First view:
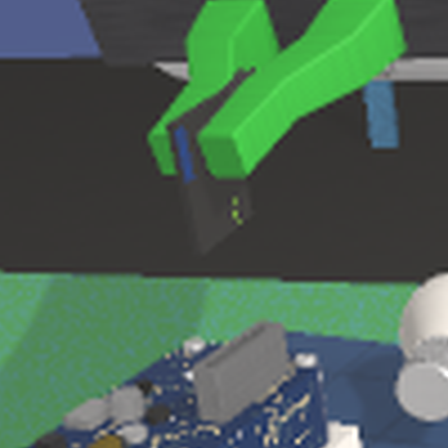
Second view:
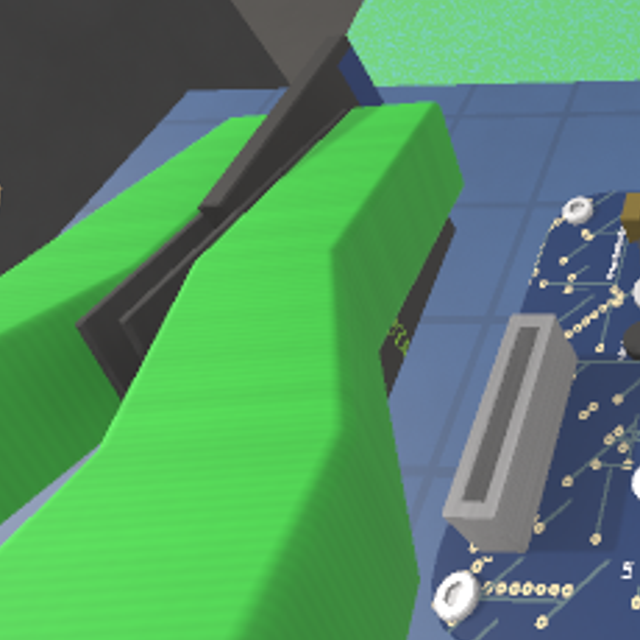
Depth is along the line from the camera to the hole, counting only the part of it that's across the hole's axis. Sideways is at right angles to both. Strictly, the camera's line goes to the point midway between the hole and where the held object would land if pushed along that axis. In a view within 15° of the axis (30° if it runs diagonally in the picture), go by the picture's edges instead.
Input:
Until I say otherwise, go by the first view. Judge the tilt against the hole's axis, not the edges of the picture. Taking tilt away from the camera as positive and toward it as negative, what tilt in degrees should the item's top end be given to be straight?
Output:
+4.1°
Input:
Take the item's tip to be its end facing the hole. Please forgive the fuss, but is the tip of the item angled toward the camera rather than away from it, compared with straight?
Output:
No
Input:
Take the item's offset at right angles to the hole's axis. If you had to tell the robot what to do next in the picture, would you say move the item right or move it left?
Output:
I'd say move it left.
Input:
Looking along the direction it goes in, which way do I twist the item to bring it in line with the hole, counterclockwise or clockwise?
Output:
Twist it 5.0° clockwise.
